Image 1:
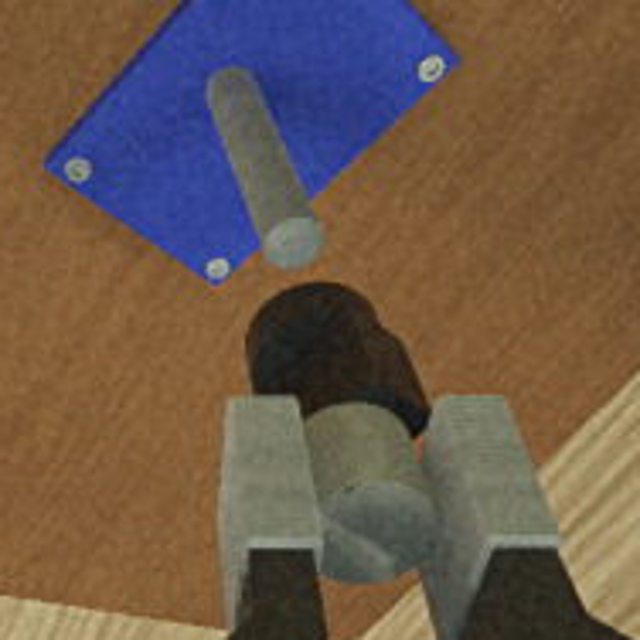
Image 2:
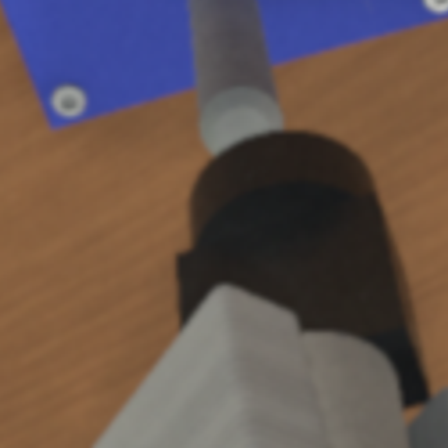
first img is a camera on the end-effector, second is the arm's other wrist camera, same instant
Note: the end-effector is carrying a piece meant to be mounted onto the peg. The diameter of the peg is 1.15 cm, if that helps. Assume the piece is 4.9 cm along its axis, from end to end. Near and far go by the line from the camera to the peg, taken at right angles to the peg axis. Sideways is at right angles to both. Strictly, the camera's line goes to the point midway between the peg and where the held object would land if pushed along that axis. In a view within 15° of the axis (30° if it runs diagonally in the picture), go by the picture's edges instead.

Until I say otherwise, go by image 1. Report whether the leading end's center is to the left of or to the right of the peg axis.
left
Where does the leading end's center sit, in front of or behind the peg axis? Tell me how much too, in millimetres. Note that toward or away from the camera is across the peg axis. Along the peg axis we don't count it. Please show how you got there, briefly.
Image 1: leading end at (312, 340), peg at (296, 249)
Image 2: leading end at (283, 205), peg at (242, 132)
Let g be the gap along the axis, d the offset away from image 1's camera, and s the offset to the right in image 1
s ≈ -3.4 mm
In image 1 it looks 15.2 mm out along the axis: 0.63 g + 0.77 d + 0.01 s = 15.2
In image 2 it looks 9.5 mm out along the axis: 0.43 g - 0.87 d - 0.24 s = 9.5
Solving: g = 22.7 mm, d = 1.2 mm
=> behind, 1.2 mm
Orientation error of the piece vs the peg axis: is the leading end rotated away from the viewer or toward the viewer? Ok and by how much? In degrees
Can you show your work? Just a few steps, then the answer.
If it were straight, the piece would be seen about 44° from end-on
It's seen about 34° from end-on
Its back end leans 44 - 34 = 10° toward the viewer, so its leading end points away from the viewer
=> away, 10 degrees
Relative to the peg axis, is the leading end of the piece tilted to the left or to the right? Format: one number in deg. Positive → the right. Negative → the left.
2
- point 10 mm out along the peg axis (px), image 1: (310, 282)
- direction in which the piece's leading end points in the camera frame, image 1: [-0.03, -0.62, 0.78]
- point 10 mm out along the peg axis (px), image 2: (247, 165)
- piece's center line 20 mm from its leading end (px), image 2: (300, 320)
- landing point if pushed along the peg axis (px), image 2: (268, 126)
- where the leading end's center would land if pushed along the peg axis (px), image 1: (281, 262)
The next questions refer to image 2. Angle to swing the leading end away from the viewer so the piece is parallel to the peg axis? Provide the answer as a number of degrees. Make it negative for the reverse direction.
11
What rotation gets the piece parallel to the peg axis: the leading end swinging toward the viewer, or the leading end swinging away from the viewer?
away
